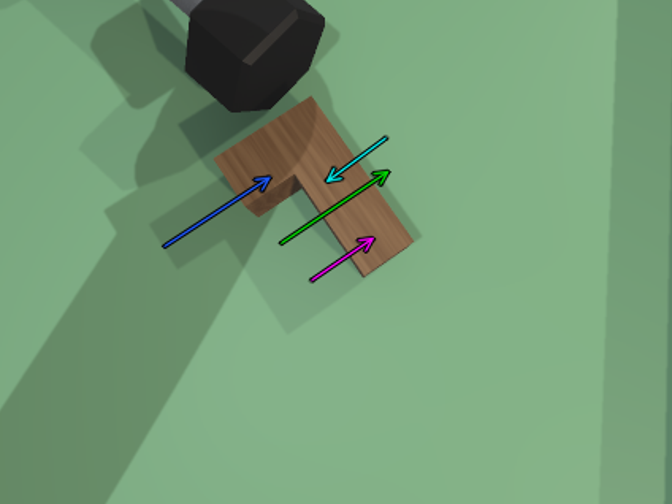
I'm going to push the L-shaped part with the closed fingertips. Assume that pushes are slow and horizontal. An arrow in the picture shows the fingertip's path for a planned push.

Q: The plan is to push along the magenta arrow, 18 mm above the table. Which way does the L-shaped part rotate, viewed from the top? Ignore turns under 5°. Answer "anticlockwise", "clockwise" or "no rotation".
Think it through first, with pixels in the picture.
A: The push goes from [311, 280] to [372, 238].
In the picture, it goes mostly right.
The center of mass is at [319, 186].
The push's line passes below the center of mass.
Pushing right, below the center of mass, turns it counterclockwise.
Answer: anticlockwise
